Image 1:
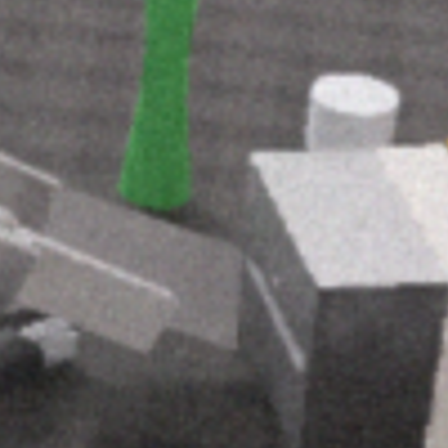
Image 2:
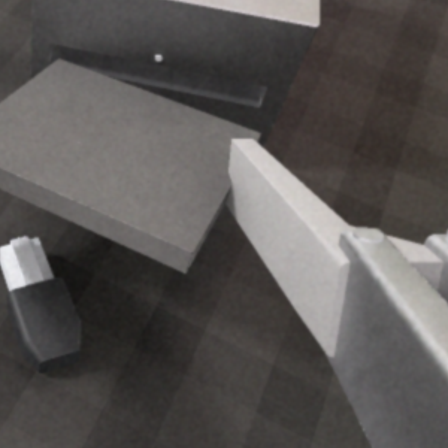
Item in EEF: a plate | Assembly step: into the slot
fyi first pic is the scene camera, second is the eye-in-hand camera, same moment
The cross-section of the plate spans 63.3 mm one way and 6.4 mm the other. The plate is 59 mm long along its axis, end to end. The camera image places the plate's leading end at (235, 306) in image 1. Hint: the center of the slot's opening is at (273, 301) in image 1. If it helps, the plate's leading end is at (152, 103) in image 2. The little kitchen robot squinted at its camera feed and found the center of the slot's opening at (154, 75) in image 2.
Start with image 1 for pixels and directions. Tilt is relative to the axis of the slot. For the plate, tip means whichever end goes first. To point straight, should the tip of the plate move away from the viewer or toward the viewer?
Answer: away
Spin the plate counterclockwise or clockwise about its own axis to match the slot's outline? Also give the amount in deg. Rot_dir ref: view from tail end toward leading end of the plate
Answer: 1° clockwise
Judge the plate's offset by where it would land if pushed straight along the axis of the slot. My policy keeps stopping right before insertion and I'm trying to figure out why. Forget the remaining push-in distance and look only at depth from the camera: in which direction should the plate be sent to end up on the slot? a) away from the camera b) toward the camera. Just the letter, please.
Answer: a
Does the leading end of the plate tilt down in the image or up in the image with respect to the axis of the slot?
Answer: down
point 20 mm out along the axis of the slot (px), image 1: (206, 304)
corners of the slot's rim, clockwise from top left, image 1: (247, 233), (304, 348), (300, 374), (244, 257)
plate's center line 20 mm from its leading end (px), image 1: (170, 284)
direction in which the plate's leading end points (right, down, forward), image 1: [0.92, 0.31, 0.22]
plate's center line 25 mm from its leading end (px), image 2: (118, 140)
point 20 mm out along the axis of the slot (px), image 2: (144, 121)
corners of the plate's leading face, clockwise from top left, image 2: (59, 58), (261, 133), (253, 152), (56, 76)
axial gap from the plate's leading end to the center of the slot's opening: 11.4 mm
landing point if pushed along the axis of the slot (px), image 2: (158, 77)
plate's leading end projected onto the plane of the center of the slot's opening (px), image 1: (274, 305)
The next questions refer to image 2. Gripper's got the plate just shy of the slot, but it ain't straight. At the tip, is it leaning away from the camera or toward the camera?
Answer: Away
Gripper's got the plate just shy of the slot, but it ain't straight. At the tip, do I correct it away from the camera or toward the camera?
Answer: Toward
